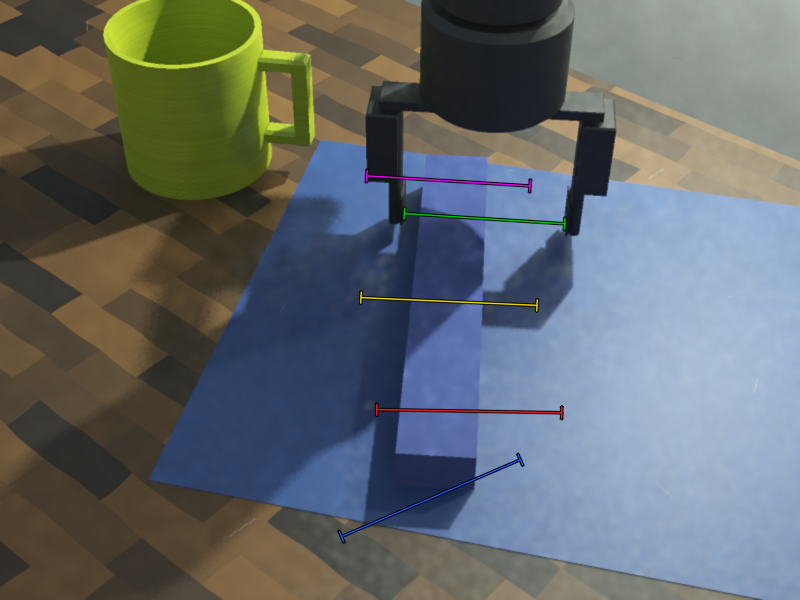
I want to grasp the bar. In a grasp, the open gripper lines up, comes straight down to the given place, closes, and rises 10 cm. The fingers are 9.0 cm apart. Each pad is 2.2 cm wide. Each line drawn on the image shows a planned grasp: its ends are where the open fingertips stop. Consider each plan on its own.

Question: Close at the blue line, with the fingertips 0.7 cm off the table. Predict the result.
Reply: It slips out as the fingers close.

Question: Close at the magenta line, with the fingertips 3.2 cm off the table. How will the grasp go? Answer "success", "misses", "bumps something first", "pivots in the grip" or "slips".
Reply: misses
